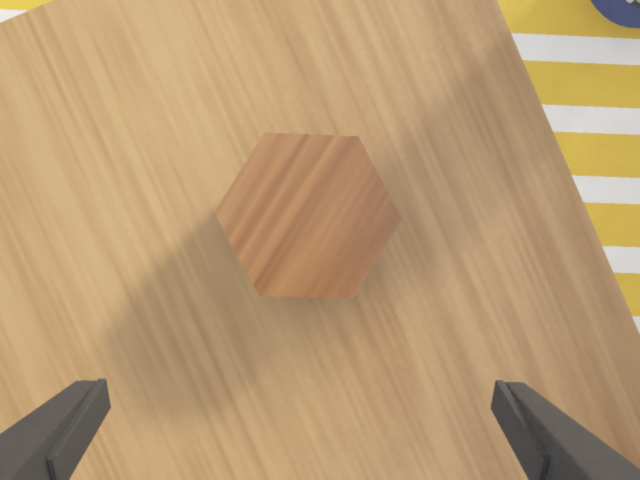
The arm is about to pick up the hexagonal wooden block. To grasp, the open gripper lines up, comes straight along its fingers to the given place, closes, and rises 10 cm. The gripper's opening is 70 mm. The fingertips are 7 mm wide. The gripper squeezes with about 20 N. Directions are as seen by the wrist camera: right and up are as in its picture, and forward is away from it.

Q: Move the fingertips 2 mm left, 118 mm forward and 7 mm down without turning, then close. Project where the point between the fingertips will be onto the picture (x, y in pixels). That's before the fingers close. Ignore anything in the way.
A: (309, 320)

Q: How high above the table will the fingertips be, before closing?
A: 11 mm

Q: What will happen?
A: The fingers miss it, and close on air.

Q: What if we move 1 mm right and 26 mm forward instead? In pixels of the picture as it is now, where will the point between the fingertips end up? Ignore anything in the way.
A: (310, 357)

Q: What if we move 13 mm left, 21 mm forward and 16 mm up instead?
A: (249, 293)

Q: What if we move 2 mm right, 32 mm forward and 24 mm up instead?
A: (314, 255)
